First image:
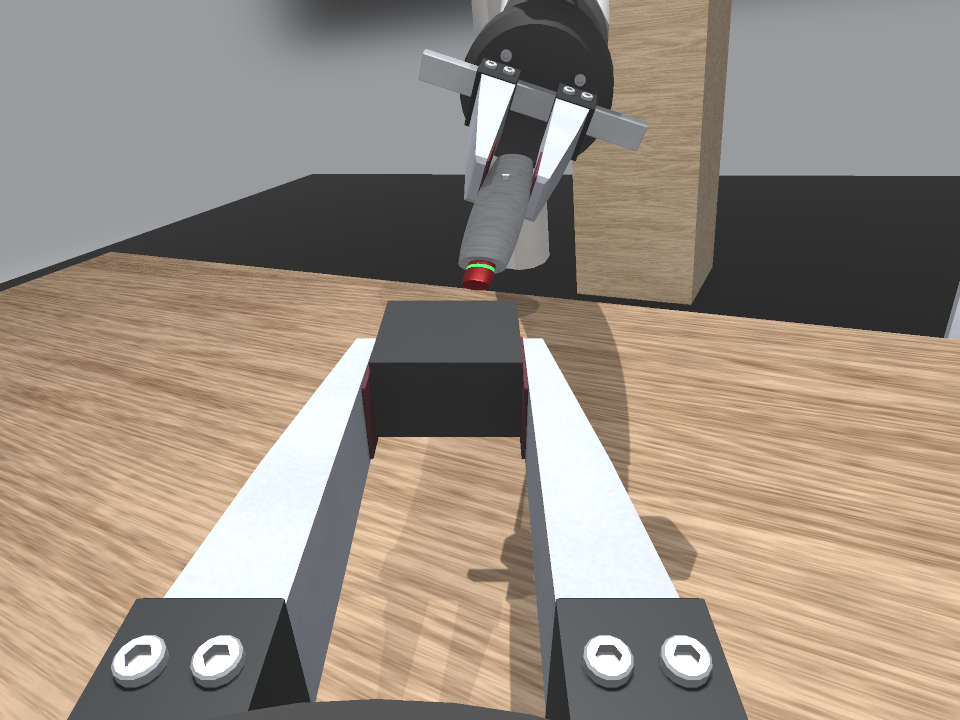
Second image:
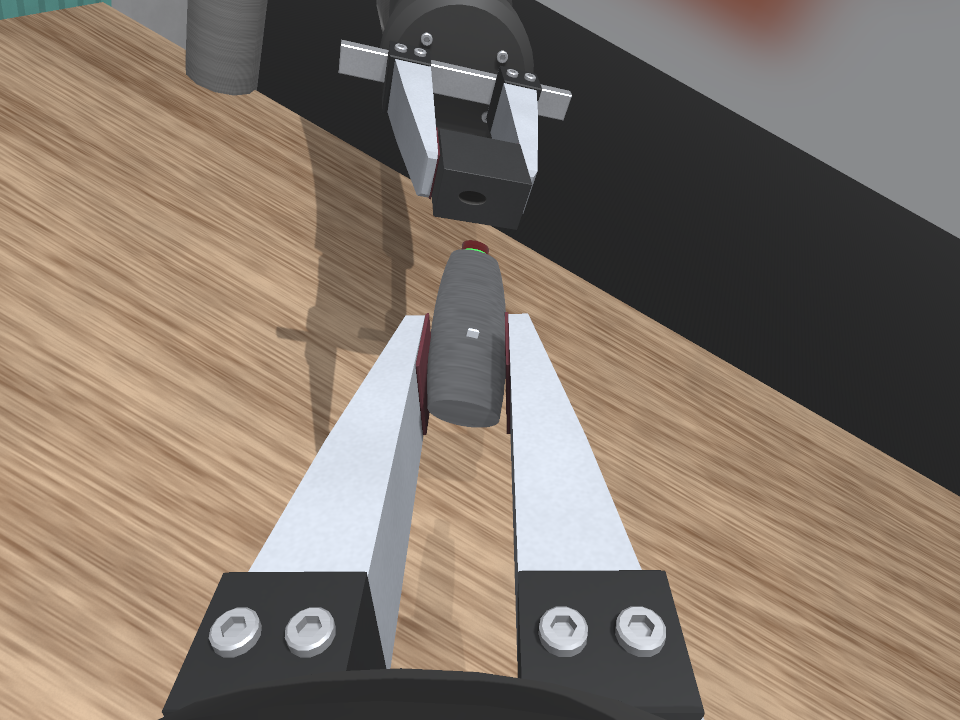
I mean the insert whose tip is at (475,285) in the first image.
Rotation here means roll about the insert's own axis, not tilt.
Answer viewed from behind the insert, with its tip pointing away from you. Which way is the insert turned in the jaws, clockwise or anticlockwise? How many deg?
Clockwise, 15 degrees
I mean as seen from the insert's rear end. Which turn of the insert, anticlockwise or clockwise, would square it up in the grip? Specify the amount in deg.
Anticlockwise, 15 degrees
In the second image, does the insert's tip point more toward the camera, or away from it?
Away
